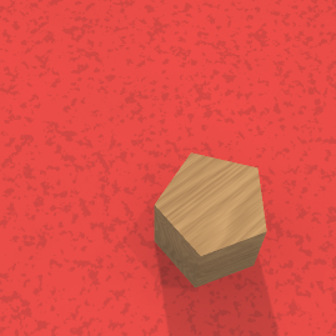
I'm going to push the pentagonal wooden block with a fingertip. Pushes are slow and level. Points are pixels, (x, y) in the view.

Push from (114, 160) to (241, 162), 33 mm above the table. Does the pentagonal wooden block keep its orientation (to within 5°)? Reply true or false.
false
